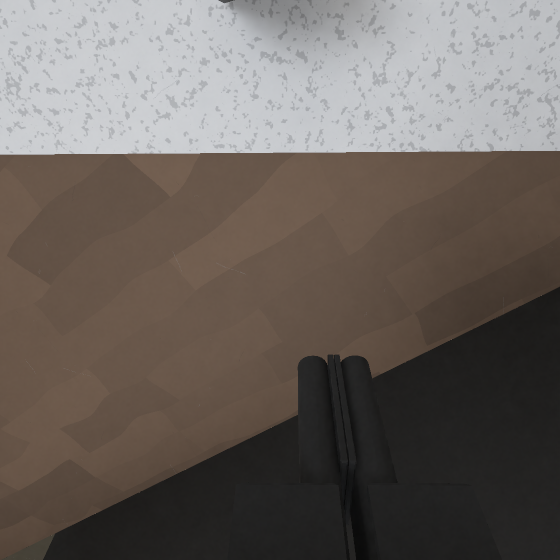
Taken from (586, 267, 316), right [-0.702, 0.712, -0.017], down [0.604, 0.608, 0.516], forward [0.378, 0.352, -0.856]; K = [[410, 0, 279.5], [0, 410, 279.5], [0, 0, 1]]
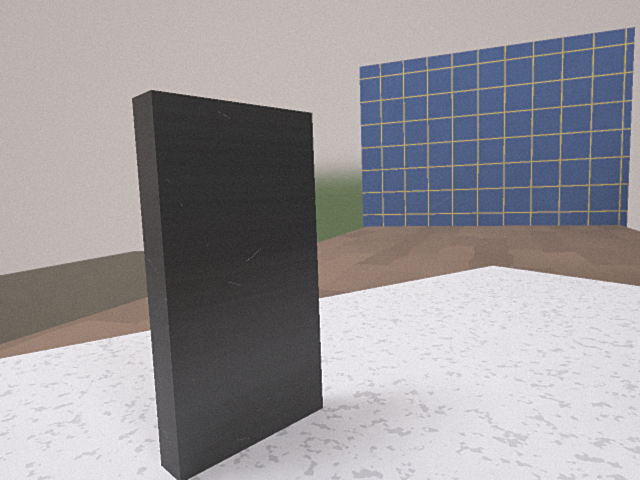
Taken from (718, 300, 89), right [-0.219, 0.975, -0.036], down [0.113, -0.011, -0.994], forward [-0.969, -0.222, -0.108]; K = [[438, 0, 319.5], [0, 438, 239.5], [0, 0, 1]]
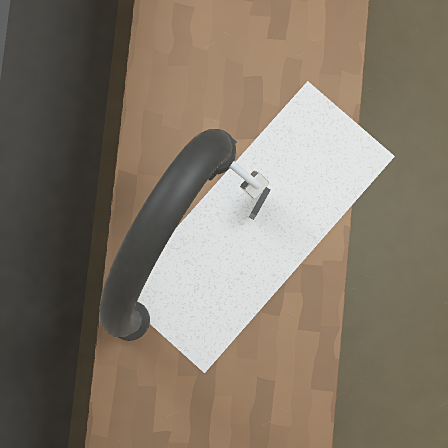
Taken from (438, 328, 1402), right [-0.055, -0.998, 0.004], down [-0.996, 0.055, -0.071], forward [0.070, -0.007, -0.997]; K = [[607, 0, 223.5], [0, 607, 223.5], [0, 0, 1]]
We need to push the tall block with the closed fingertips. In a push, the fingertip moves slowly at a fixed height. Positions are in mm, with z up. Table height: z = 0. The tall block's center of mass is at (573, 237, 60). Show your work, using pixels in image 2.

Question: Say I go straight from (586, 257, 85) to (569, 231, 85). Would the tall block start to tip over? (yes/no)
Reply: Center of mass: (242, 276)
Path: (279, 207) to (226, 207)
The push is 85 mm up, and the edge of the base is 7 mm past the center of mass.
Tipping takes table friction over about 0.1, and most tables have more.
Answer: yes
